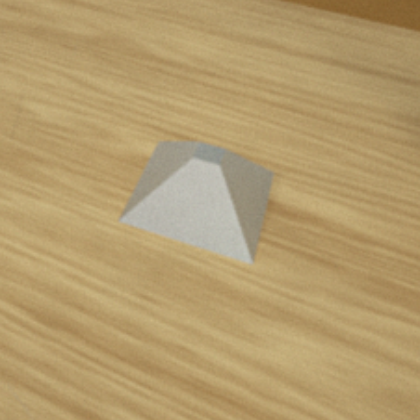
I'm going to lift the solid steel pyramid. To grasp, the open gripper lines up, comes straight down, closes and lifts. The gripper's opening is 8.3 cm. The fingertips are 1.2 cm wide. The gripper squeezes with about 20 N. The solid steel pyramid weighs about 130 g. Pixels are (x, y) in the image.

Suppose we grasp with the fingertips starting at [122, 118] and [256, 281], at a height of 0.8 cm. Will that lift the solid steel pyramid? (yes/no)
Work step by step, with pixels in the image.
Way in: clear.
The fingers overlap it by 1.2 cm from their tips.
They meet a corner or a slope.
That's too steep for friction to hold.
Answer: no
